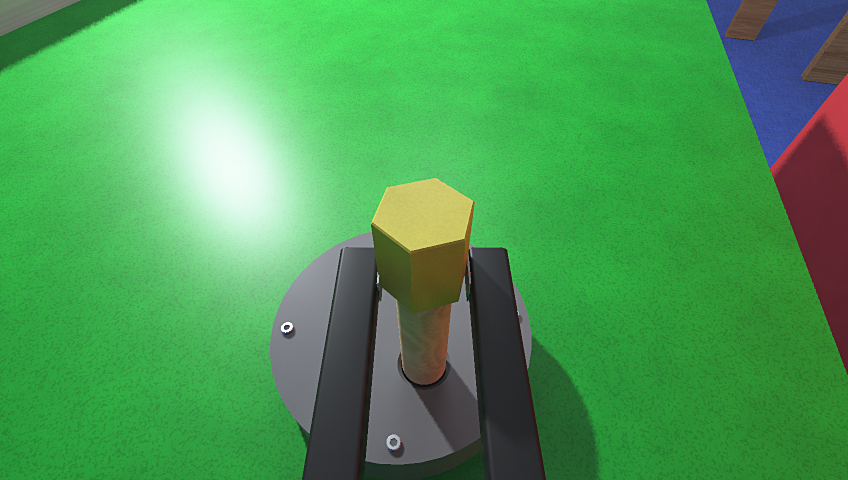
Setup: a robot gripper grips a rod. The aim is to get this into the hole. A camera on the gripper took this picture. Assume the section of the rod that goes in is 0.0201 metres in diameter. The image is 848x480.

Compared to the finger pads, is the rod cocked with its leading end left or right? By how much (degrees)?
0 degrees

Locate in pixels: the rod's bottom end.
[424, 363]

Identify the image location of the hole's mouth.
[424, 363]

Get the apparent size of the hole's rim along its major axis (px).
46

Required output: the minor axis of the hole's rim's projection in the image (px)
43

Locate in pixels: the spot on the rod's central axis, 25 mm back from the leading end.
[424, 337]

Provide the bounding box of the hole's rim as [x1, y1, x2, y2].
[401, 342, 446, 385]

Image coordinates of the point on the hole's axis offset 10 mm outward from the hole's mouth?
[424, 353]

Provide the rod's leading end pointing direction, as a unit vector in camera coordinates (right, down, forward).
[0.00, 0.65, 0.76]

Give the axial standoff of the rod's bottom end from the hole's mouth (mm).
0.2

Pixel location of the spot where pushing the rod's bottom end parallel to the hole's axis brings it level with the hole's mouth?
[424, 363]

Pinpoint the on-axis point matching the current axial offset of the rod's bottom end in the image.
[424, 363]

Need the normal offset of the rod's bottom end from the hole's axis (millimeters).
0.0
